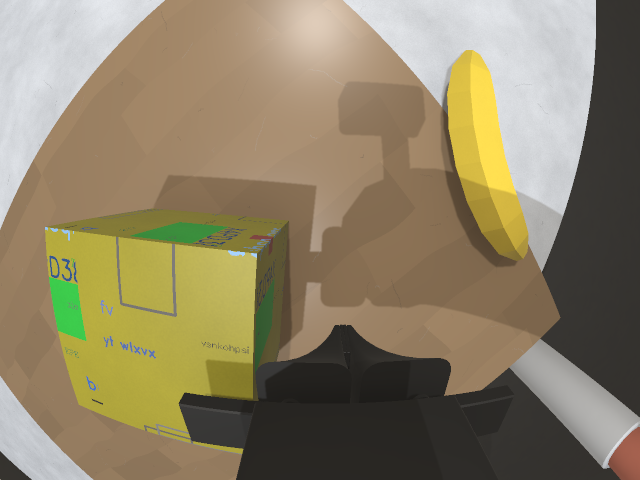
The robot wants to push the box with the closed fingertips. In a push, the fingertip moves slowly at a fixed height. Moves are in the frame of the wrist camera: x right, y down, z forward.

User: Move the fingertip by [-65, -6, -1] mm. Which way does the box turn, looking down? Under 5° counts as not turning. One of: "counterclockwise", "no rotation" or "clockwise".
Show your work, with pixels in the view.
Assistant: The push goes from [342, 338] to [194, 320].
In the view, it goes mostly left.
The center of mass is at [184, 308]. Projected to the push's height, it's at [176, 316].
The push's line passes through the center of mass.
Pushing left, through the center of mass, slides it with almost no turn.
Answer: no rotation

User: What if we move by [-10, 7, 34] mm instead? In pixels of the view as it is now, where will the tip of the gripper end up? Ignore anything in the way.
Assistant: [318, 331]

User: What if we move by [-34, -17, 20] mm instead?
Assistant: [269, 290]
